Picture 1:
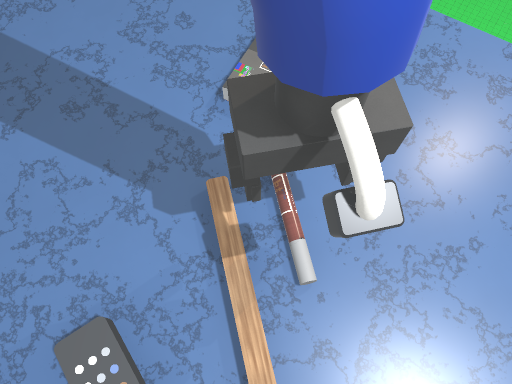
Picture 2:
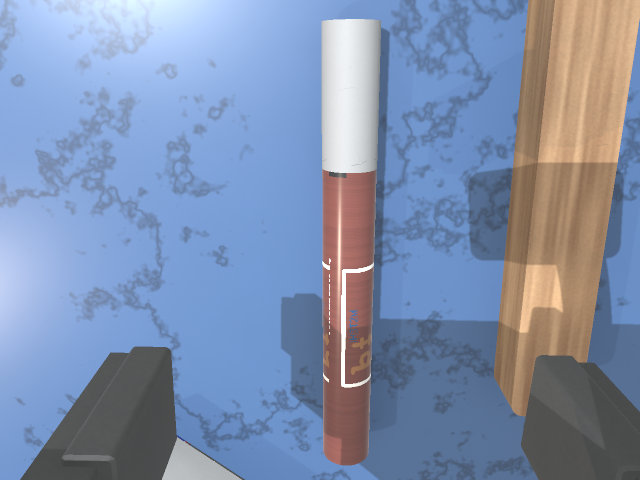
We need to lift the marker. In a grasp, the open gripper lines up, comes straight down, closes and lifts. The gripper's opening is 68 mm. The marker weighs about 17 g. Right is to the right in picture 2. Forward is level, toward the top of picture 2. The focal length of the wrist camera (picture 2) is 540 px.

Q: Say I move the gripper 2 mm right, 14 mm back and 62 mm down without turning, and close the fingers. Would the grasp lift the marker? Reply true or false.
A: false

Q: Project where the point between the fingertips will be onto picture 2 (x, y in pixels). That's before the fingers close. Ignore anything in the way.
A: (345, 318)

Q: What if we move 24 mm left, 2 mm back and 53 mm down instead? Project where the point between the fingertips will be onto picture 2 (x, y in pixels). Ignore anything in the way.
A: (258, 294)

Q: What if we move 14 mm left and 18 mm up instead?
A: (271, 466)

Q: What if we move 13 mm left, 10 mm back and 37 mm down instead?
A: (294, 347)

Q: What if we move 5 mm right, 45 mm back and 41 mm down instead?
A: (358, 446)
